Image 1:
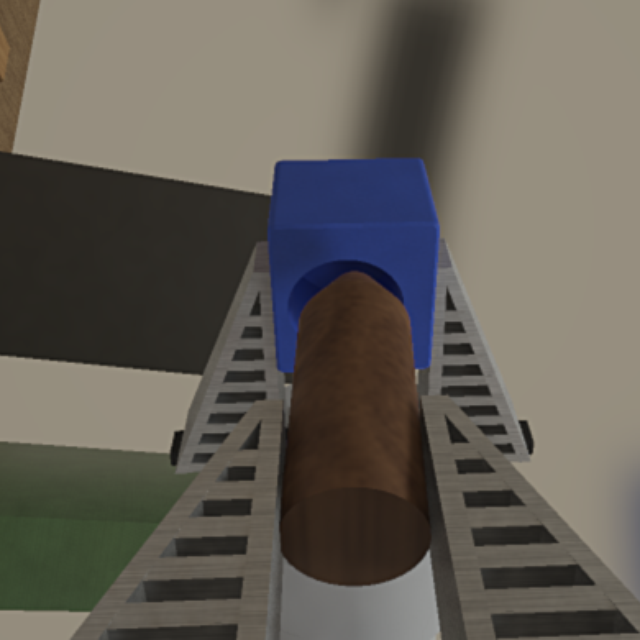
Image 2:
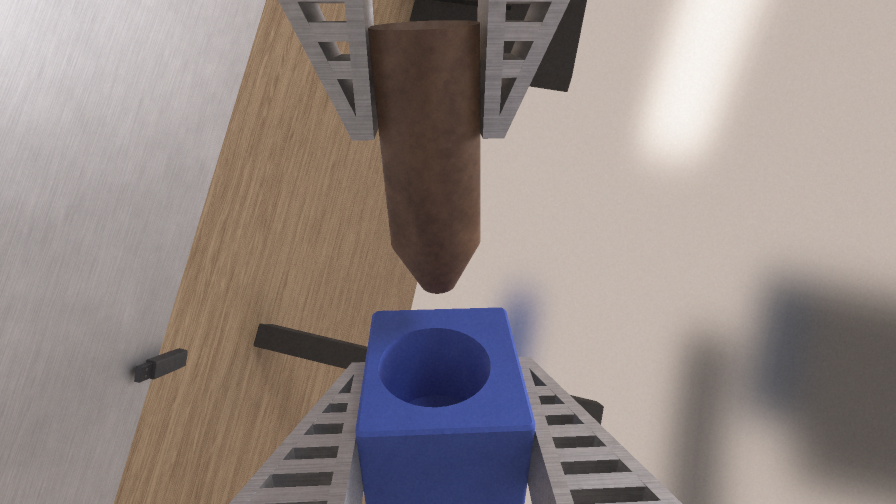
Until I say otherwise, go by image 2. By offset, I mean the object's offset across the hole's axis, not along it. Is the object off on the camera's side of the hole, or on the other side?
the other side
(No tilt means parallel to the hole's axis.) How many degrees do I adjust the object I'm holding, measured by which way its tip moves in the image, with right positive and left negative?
-2°
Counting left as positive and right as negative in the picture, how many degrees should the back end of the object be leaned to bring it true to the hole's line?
-2°
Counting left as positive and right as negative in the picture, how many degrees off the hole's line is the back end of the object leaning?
2°
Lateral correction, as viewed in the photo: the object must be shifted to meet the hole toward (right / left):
Left
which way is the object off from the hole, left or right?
right
